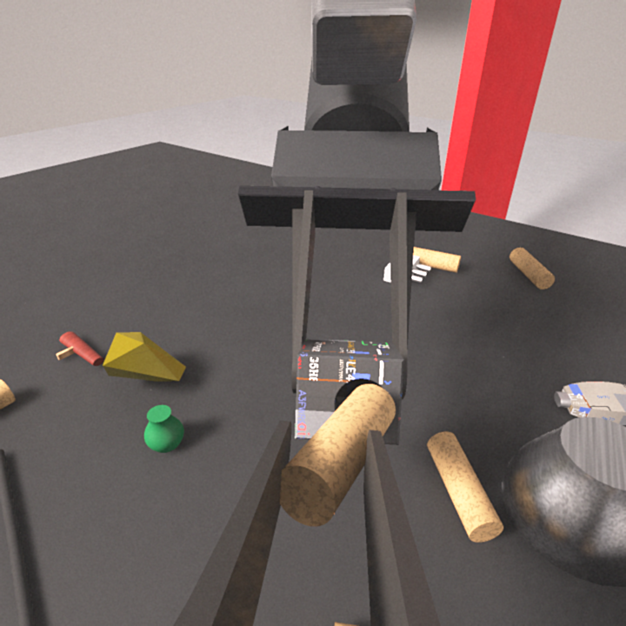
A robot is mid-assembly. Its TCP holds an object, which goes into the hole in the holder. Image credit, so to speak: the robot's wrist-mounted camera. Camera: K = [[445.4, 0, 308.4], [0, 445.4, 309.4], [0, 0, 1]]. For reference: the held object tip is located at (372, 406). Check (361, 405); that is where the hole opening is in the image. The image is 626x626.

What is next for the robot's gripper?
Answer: Tilt the object's rear end 23° right and 5° toward the camera, pivoting on its tip. Shift the object 4 mm left. Then push it straight in.
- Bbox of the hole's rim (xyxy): [334, 378, 389, 431]
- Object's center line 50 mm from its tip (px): (307, 492)
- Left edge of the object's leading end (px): (350, 406)
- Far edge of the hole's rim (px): (366, 431)
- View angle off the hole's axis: 17°
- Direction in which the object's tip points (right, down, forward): [0.44, -0.23, 0.87]
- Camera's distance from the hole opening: 16.1 cm
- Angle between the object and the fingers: 22°
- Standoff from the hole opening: 5 mm
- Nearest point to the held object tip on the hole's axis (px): (362, 409)
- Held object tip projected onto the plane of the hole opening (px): (371, 401)
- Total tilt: 23°
